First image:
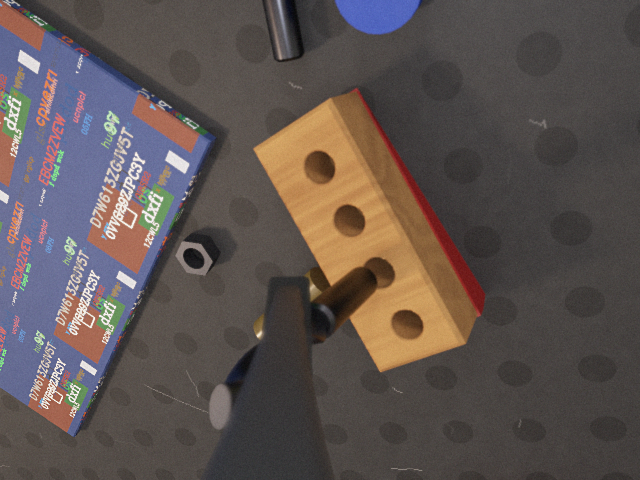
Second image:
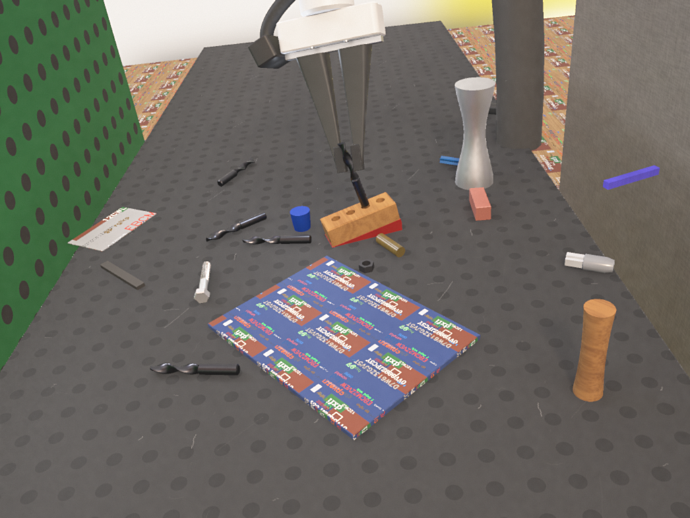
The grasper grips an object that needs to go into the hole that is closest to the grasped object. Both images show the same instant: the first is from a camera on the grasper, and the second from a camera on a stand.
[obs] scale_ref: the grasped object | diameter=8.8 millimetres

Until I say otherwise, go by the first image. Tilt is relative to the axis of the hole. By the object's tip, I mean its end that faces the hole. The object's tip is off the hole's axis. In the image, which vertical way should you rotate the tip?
Up
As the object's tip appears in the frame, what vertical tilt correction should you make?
Tip tilted up
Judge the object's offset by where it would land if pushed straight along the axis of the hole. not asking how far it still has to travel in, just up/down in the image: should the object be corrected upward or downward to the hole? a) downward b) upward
b
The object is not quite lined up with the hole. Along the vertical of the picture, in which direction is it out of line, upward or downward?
Downward
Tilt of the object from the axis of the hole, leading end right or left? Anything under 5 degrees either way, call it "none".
none
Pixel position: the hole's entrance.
(378,273)
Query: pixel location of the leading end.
(363,281)
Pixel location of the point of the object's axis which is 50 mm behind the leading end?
(279,354)
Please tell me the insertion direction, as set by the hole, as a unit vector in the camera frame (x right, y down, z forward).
[0.40, -0.32, 0.86]
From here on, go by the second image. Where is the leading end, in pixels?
(365,205)
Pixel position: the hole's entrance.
(365,206)
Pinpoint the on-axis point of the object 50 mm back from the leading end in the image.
(348,163)
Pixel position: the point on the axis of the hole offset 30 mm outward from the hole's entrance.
(358,181)
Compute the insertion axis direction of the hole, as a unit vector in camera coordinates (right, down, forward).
[0.26, 0.78, 0.56]
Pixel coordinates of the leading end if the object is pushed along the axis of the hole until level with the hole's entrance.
(366,207)
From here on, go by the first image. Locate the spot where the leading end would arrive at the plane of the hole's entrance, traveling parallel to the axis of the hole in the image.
(366,277)
